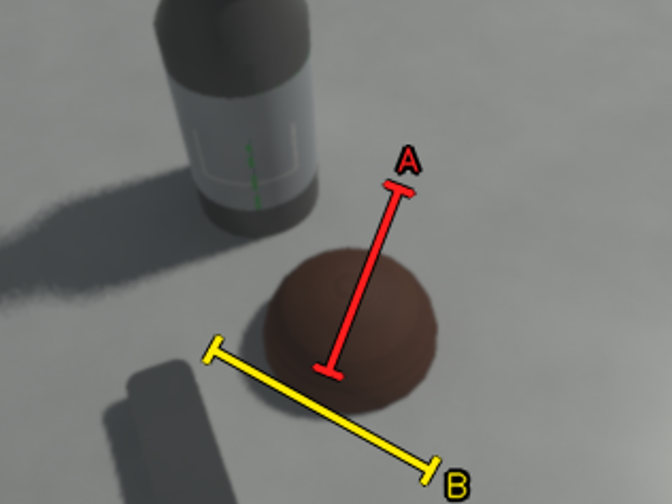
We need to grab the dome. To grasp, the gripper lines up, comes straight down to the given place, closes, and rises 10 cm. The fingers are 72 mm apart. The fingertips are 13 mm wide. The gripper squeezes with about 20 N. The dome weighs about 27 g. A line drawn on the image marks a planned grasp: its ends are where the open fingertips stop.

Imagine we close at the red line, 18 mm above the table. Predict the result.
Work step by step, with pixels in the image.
Open fingertips: (328, 371) and (399, 188)
Way in: clear.
The fingers overlap it by 10 mm from their tips.
They meet a corner or a slope.
That's too steep for friction to hold.
Answer: It slips out of the fingers as they lift.
